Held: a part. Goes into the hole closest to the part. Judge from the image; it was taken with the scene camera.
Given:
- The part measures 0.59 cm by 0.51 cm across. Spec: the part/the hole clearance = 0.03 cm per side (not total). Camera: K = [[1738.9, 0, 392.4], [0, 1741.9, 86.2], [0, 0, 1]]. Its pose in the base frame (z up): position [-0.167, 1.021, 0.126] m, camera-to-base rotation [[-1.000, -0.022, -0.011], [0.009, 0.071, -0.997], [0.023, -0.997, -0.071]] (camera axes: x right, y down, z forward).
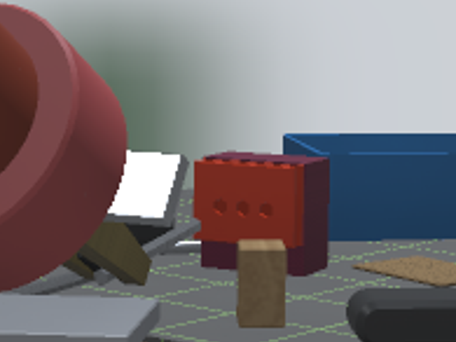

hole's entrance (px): (243, 208)
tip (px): (195, 225)
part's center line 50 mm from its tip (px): (129, 262)
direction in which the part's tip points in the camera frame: [0.36, -0.19, 0.91]
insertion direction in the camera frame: [0.36, -0.06, 0.93]
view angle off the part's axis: 32°
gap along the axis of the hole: 40.1 mm
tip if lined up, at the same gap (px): (195, 221)
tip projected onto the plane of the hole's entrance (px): (242, 211)

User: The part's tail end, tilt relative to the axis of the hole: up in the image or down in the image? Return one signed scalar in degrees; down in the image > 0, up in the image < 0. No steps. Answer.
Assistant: 7

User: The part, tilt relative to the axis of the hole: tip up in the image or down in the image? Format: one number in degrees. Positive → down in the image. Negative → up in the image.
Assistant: -7

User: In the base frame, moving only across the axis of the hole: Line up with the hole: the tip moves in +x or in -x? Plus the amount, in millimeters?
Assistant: -x, 0.1 mm

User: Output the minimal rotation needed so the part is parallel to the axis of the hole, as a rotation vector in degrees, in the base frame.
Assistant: [7, -3, 0]

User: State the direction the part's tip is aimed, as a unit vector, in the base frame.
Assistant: [-0.37, -0.92, 0.13]

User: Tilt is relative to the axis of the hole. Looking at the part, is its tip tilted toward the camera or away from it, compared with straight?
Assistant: toward

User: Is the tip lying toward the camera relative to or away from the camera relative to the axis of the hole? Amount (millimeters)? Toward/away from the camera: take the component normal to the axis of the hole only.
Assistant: away, 0.5 mm

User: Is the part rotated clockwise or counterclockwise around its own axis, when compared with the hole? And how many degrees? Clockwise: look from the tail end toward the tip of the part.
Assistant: Hard to tell from this view: somewhere between 20° clockwise and 21° counterclockwise. A closer look or another angle would help.
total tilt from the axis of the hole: 7°
